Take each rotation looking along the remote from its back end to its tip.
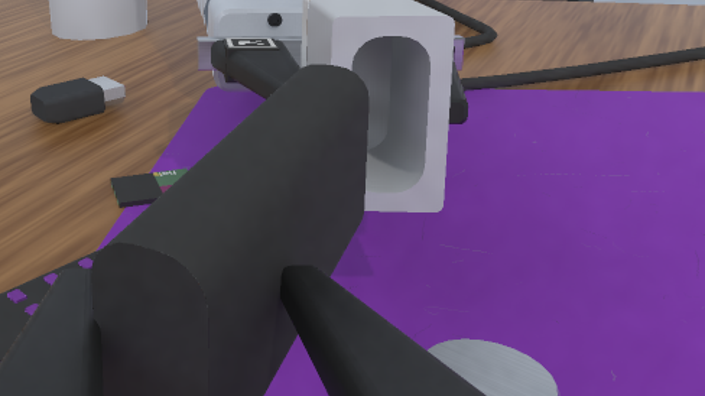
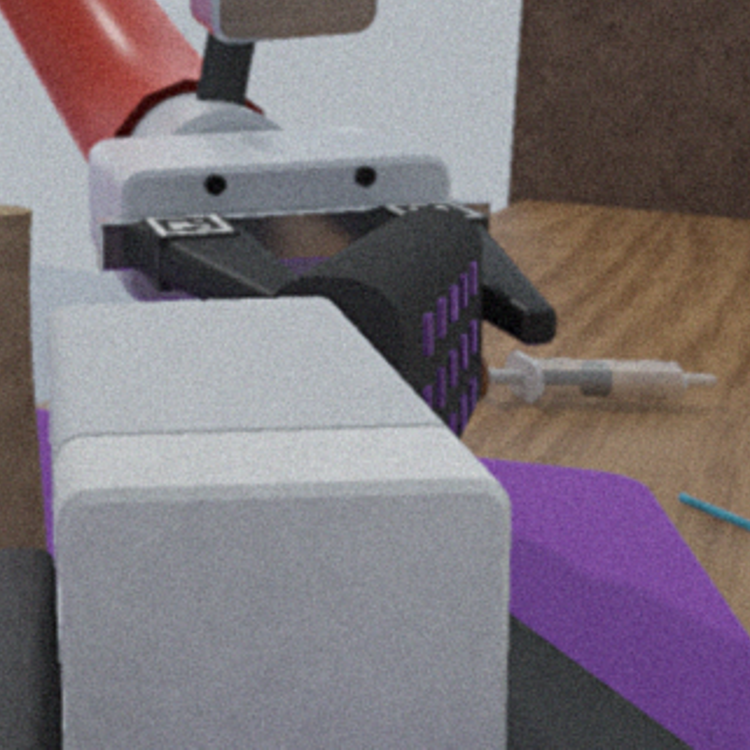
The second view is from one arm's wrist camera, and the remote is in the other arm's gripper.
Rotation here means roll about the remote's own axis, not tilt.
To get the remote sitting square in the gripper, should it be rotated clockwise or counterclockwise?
clockwise
